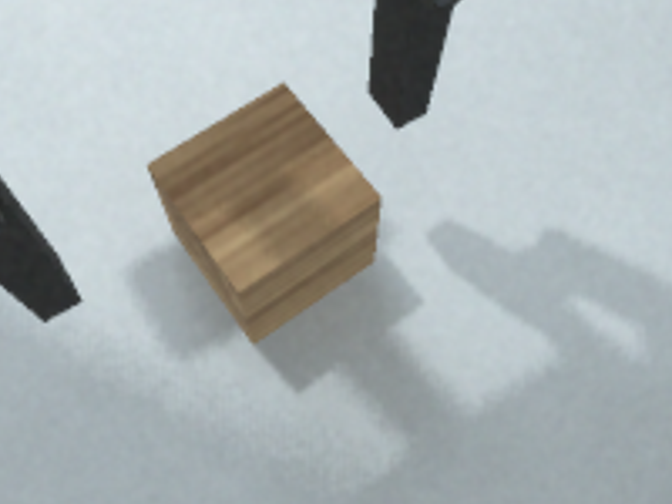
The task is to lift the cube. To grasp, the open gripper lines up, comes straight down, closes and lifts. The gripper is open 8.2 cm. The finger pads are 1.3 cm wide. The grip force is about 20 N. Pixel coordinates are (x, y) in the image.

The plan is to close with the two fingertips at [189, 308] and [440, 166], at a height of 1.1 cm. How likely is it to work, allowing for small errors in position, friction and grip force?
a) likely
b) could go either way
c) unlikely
a
